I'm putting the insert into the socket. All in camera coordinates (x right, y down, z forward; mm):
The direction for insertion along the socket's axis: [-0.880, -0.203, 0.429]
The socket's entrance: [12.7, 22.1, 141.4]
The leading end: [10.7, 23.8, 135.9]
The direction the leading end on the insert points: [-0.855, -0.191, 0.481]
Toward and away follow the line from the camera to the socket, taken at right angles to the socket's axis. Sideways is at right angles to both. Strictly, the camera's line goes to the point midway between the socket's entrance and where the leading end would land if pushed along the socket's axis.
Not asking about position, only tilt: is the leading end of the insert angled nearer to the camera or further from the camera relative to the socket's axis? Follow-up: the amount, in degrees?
3 degrees further
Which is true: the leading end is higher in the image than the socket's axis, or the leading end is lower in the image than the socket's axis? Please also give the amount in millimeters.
2.9 mm lower
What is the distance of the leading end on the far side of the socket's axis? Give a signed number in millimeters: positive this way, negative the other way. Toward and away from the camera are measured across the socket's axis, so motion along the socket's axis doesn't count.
-5.2
